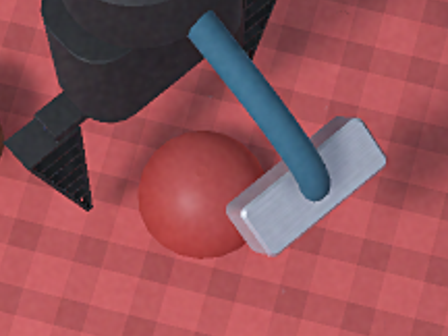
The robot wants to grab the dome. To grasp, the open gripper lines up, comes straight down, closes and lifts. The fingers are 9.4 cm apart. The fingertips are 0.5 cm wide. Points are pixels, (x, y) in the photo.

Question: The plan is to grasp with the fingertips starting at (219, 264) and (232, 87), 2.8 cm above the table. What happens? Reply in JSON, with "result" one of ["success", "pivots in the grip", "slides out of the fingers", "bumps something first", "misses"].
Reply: {"result": "slides out of the fingers"}
